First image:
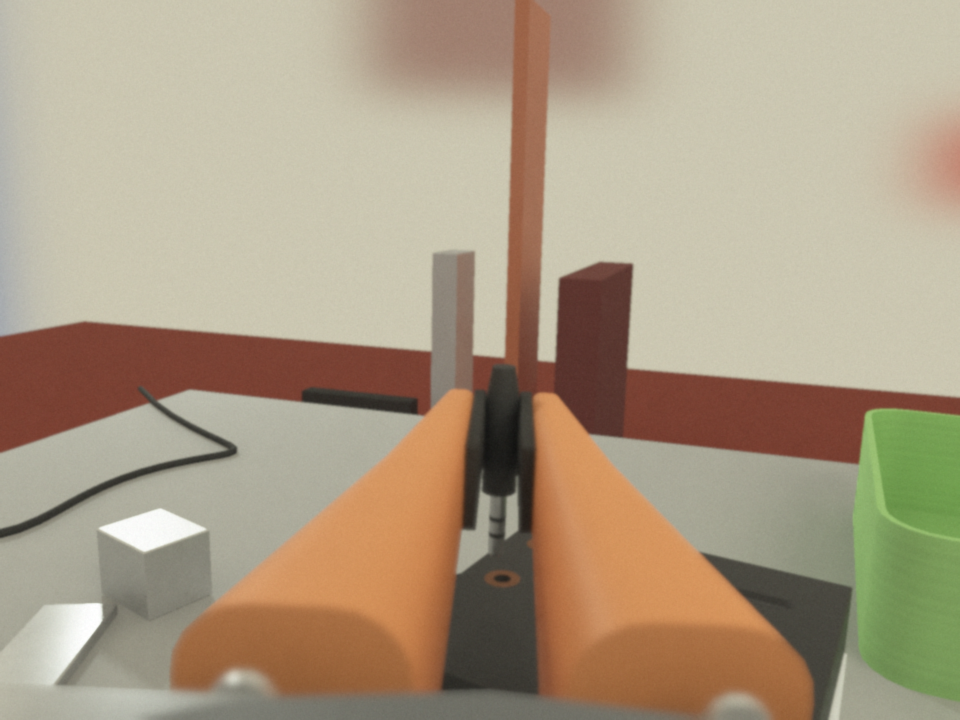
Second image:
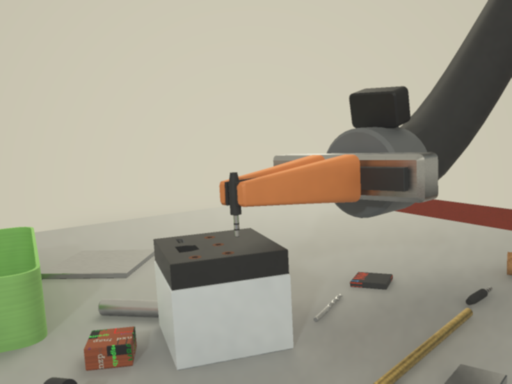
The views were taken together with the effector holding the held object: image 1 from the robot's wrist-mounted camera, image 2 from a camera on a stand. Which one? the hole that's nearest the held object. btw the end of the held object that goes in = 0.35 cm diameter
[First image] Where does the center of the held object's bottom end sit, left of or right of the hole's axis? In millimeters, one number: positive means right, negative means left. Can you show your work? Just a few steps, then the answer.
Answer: Bottom at (496, 553), hole at (502, 578)
Gap along the axis ≈ 9.1 mm
Pushed straight in, it lands at (494, 594)
Its miss has a component of 6.9 px left
Scale that way ≈ 4.67 px/mm
Offset = 6.9 / 4.67 = 1.5 mm
Answer: -1.5
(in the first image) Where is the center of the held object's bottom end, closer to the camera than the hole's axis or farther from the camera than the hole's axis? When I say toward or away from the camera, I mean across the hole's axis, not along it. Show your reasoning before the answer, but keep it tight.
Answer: The first image: bottom at (496, 553), hole at (502, 578)
The second image: bottom at (237, 236), hole at (228, 253)
Let g be the gap along the axis, d the offset away from the first image's camera, and s the offset to the right in the first image
s ≈ -1.5 mm
In the first image it looks 4.9 mm out along the axis: 0.89 g + 0.45 d = 4.9
In the second image it looks 6.2 mm across the axis (right is positive): -0.74 d - 0.67 s = 6.2
Solving: g = 9.1 mm, d = -7.0 mm
Answer: closer
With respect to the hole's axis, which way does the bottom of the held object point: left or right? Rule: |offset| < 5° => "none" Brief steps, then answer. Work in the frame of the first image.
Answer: Bottom at (496, 553)
30 mm back along its center line: (502, 415)
If it were straight, that would be at (499, 414)
The difference has a component of 2.2 px right
At about 5.0 px/mm, that's 2.2 / 5.0 = 0.4 mm
Its rear end leans asin(0.4 / 30) = 1° that way, so its bottom points left
Answer: none
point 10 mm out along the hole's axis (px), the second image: (227, 237)
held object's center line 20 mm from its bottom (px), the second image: (235, 204)
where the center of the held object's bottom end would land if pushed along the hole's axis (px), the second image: (238, 250)
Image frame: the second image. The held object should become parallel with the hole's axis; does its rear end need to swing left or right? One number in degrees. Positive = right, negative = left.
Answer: 0
